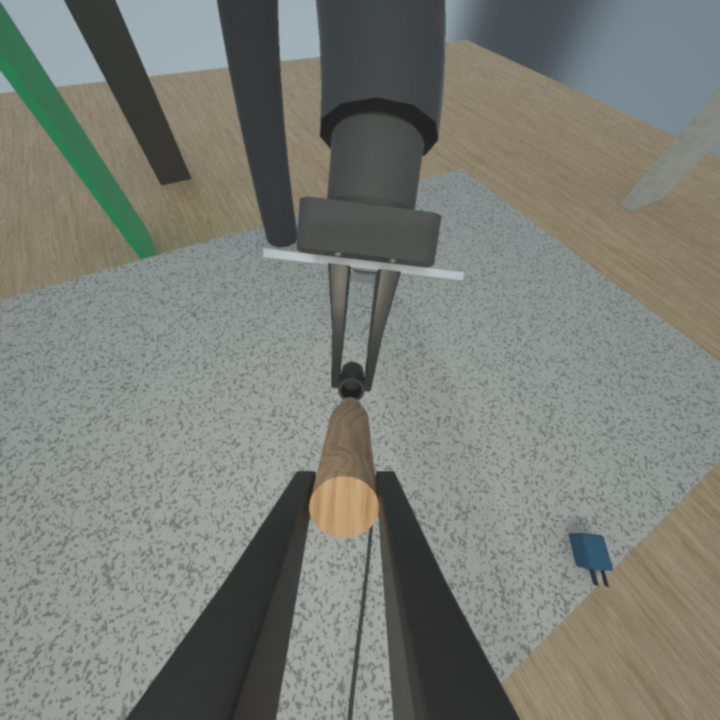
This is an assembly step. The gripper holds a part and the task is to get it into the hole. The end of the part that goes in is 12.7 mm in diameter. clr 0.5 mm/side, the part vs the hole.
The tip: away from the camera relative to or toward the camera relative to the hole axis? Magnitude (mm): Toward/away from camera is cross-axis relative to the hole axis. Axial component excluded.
Toward, 7.1 mm
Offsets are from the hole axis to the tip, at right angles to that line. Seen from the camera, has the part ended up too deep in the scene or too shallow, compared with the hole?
Too shallow
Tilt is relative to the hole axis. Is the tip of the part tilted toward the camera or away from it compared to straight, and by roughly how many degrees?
Away from the camera, 7.3°
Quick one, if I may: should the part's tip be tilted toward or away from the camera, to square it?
Toward
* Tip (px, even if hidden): [350, 408]
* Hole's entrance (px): [351, 390]
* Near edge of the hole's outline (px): [351, 381]
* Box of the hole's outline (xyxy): [341, 381, 361, 399]
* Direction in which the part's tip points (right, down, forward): [-0.01, -0.18, 0.98]
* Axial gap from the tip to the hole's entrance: 40.1 mm
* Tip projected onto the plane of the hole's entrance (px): [351, 380]
